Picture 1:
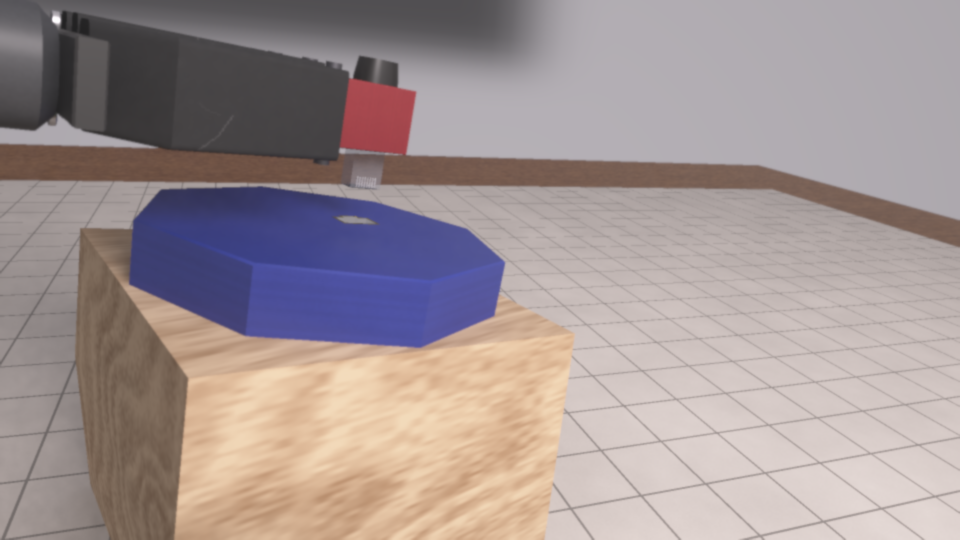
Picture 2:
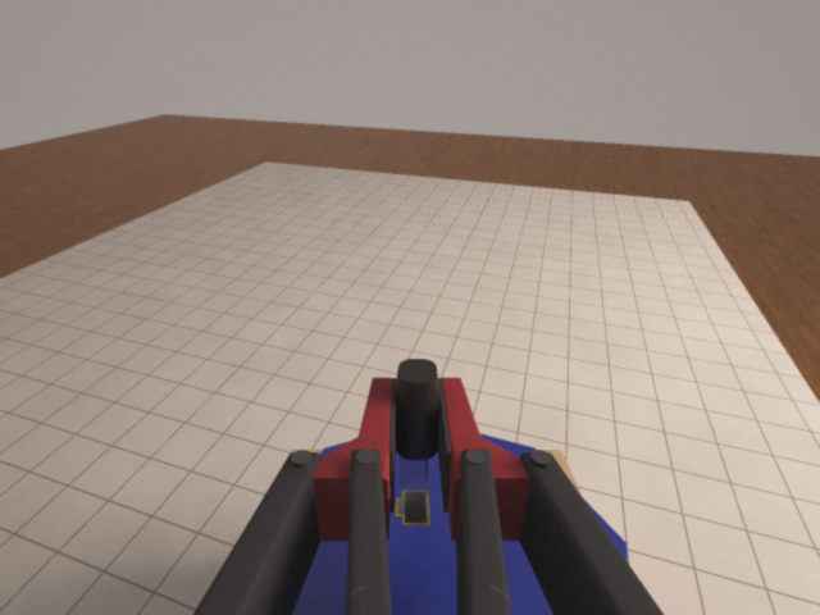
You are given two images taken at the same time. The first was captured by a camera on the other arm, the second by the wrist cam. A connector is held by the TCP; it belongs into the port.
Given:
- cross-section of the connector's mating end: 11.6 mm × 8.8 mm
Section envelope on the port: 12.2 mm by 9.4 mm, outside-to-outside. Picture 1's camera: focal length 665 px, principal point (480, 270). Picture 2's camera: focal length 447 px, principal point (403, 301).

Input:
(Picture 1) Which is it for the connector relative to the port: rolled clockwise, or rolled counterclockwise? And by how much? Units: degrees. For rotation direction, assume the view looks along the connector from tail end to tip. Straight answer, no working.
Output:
0.0°

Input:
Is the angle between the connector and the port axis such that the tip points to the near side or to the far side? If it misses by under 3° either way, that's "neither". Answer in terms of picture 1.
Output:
neither
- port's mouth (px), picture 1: (356, 220)
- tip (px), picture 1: (360, 186)
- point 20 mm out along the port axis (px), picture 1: (364, 164)
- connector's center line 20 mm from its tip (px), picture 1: (368, 128)
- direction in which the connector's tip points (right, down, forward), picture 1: [-0.19, 0.95, 0.24]
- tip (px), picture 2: (416, 481)
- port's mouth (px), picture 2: (415, 506)
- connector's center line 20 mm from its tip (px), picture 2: (416, 432)
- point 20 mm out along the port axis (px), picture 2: (416, 461)
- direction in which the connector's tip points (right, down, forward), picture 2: [0.00, 0.91, 0.41]
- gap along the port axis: 12 mm
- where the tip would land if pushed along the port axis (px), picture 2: (415, 507)
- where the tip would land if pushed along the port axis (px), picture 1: (355, 220)
